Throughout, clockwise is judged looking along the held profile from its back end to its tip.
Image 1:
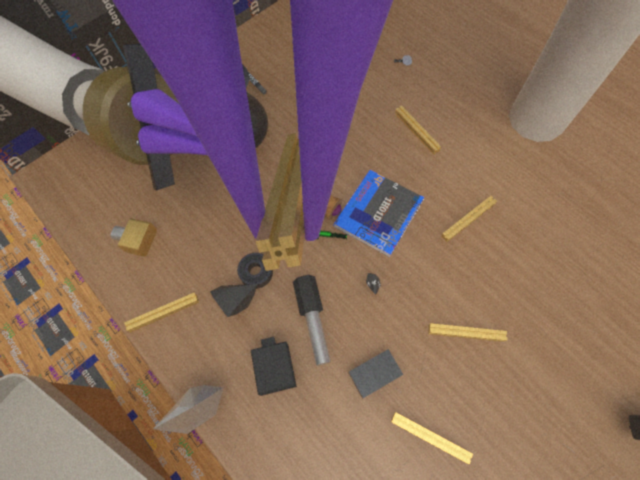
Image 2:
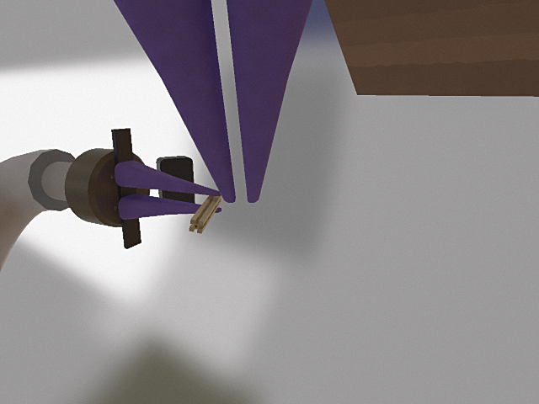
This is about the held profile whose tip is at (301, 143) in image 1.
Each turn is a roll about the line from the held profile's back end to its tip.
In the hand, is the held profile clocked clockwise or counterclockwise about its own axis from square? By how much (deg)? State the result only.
counterclockwise, 12°
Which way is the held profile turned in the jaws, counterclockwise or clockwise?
counterclockwise
